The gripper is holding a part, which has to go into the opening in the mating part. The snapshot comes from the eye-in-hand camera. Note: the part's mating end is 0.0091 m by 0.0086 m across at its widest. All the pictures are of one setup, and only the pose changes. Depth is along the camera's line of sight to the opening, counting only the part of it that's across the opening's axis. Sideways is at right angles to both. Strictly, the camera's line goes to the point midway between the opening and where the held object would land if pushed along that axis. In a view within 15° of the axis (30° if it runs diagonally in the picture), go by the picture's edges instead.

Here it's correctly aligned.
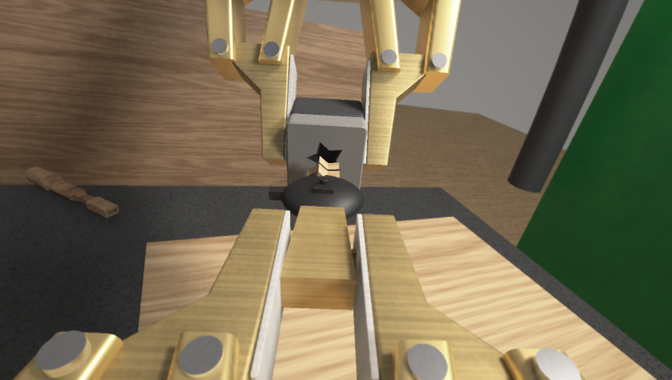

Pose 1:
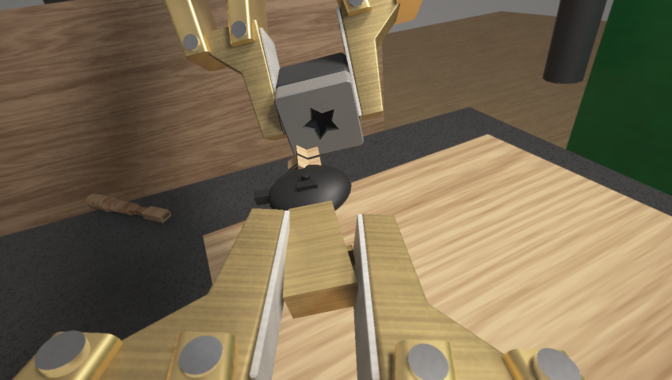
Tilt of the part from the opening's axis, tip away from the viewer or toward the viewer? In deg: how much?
Toward, 1°

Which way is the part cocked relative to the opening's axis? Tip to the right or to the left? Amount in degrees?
Left, 5°

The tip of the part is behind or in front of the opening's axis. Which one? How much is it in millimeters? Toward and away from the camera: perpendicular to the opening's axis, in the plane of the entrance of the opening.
Behind, 2 mm

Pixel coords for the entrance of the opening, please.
[321, 123]

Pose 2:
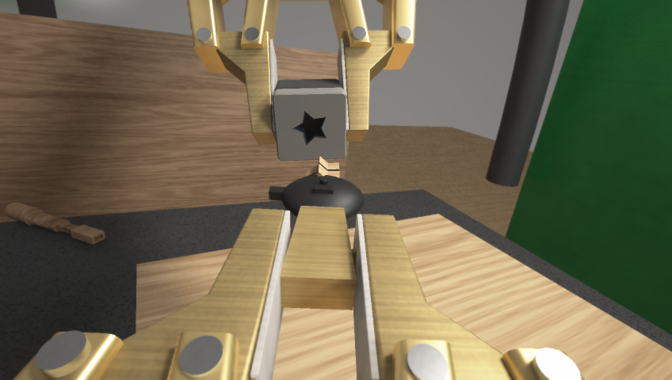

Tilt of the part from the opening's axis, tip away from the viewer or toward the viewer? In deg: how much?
Toward, 4°

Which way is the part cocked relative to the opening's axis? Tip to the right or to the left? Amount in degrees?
Right, 6°

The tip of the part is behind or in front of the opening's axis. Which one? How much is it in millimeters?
Behind, 6 mm

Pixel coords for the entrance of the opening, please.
[311, 128]

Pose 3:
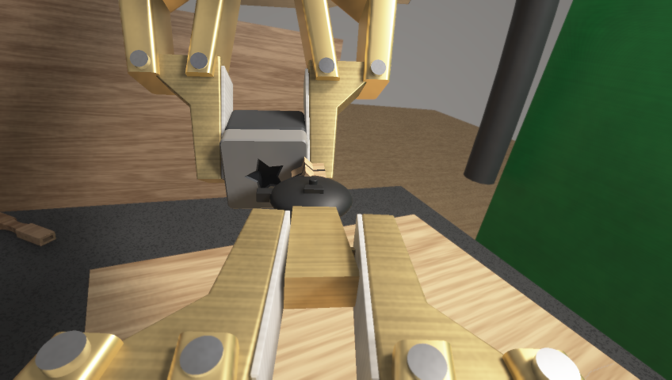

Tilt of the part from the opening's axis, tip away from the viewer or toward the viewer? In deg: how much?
0°

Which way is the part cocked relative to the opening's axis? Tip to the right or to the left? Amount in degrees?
0°

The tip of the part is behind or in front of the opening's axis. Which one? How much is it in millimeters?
In front, 2 mm

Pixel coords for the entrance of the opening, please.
[266, 176]

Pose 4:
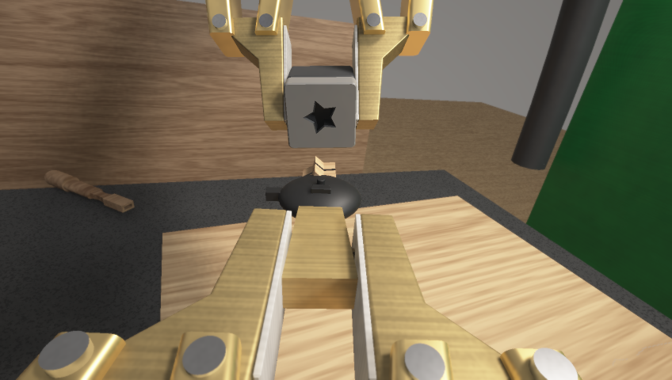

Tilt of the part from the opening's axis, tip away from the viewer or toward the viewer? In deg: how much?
0°

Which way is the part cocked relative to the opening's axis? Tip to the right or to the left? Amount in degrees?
Left, 1°

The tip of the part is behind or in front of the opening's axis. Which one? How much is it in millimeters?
Behind, 7 mm

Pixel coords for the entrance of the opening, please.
[321, 117]

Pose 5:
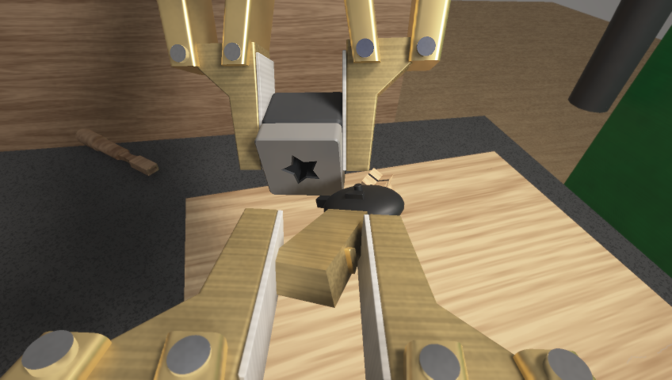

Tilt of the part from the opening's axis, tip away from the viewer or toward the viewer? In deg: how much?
Away, 17°

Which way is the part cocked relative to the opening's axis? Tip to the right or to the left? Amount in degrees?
Right, 23°

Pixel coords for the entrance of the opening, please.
[301, 170]

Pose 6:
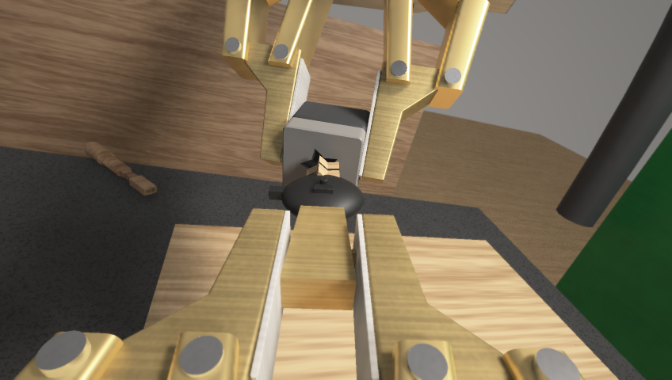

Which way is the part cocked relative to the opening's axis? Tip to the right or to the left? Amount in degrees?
Left, 10°

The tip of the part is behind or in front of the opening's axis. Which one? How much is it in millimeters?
In front, 2 mm

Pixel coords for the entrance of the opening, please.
[319, 166]

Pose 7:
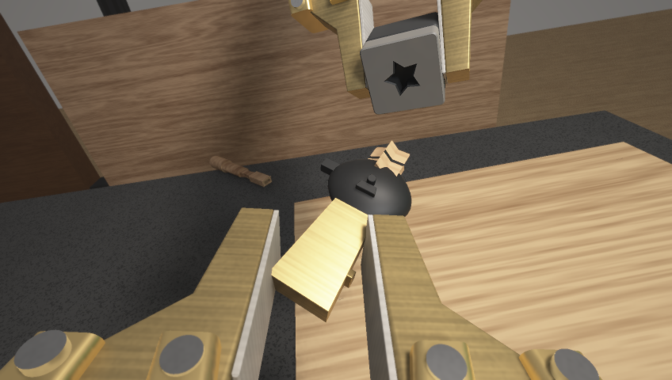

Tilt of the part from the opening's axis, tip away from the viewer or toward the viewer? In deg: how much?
Toward, 11°

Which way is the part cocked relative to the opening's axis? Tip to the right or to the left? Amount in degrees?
Right, 15°

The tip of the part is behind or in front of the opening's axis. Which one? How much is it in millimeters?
Behind, 7 mm

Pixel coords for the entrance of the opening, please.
[402, 77]
